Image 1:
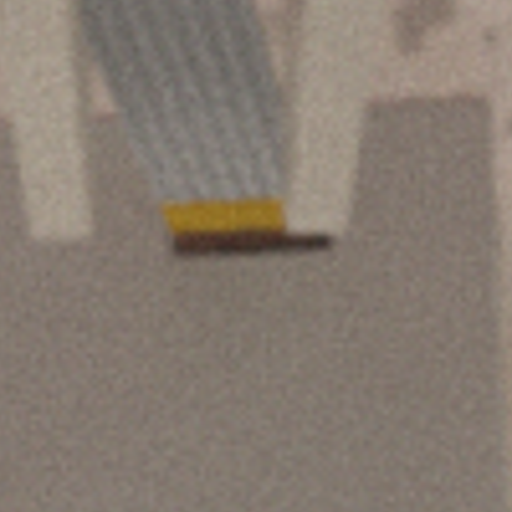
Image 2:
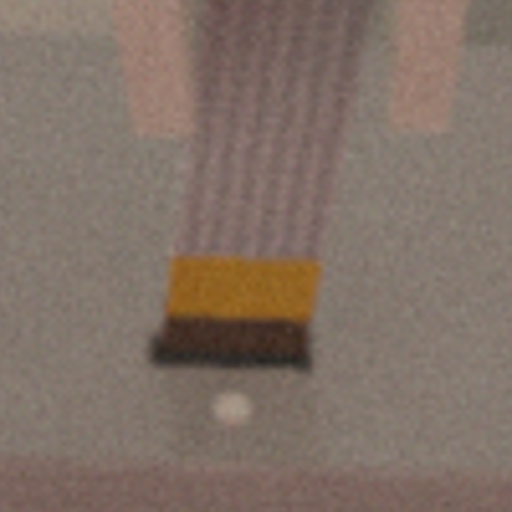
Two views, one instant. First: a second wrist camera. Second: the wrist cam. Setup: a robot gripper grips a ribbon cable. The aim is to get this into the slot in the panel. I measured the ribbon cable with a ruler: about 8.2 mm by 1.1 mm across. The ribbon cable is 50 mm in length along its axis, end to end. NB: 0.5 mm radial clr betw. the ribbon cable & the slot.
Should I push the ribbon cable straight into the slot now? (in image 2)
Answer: Yes. It's lined up and straight, so slide it straight in.
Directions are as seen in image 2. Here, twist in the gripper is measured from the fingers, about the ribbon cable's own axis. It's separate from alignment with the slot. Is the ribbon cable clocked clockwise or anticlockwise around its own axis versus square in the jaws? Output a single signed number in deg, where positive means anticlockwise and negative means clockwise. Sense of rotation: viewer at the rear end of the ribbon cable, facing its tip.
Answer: 0.4
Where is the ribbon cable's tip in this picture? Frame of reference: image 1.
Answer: [248, 236]
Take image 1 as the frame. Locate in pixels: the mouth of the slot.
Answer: [250, 233]
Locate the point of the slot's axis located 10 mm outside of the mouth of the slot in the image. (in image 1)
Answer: [234, 195]
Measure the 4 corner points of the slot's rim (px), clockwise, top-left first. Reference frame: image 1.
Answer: [172, 220], [327, 212], [328, 246], [172, 253]
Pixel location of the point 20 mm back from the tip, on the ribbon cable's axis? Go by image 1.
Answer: [214, 145]
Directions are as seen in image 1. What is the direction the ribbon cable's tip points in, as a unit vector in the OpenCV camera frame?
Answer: [0.12, 0.25, 0.96]
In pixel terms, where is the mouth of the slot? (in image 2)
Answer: [231, 349]
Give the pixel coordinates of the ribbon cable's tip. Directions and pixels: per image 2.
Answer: [233, 344]
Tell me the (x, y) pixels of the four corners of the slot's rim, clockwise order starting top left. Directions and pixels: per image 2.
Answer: [150, 332], [310, 337], [311, 367], [150, 362]
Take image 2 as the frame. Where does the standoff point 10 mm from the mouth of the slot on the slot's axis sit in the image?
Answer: [245, 252]
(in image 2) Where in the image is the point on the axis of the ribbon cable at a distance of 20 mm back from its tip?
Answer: [264, 150]
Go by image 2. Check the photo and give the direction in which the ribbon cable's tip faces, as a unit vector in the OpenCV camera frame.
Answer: [-0.09, 0.57, 0.82]
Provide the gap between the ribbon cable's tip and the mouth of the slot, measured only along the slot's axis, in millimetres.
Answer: 0 mm
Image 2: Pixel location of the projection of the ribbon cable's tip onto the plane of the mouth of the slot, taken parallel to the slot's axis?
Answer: [232, 346]
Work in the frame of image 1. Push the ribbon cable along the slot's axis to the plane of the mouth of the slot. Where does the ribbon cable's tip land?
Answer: [248, 237]
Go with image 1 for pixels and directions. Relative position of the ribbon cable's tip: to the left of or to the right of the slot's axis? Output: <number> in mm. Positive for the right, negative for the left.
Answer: 0
